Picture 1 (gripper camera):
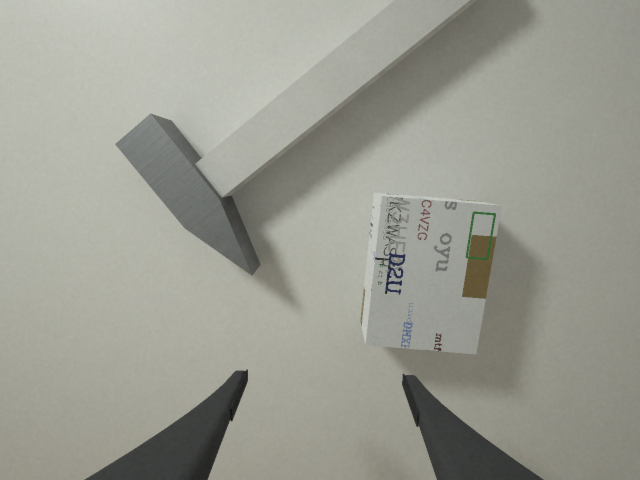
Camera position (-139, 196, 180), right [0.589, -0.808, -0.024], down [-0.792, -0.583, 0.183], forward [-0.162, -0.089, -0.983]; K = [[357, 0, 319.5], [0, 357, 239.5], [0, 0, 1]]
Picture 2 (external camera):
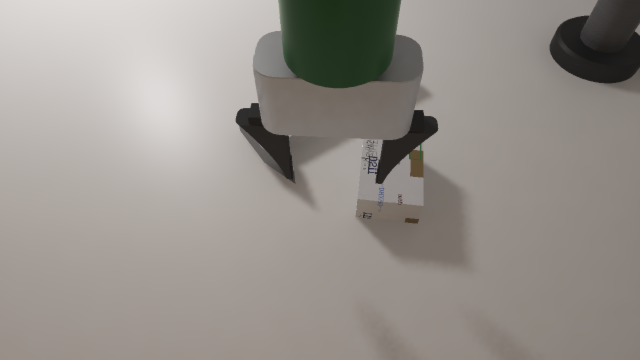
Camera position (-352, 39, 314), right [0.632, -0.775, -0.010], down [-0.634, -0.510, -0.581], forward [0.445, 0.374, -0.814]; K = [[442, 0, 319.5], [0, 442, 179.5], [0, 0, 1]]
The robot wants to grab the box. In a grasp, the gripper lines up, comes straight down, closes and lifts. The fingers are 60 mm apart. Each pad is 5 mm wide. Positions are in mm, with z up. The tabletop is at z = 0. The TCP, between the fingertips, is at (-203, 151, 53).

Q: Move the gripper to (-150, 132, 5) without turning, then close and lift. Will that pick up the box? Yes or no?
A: Yes

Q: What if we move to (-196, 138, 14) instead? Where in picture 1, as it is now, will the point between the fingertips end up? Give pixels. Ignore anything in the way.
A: (354, 337)

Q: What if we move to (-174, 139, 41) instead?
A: (390, 326)

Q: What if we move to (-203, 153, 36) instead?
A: (321, 353)

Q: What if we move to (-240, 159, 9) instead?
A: (271, 373)
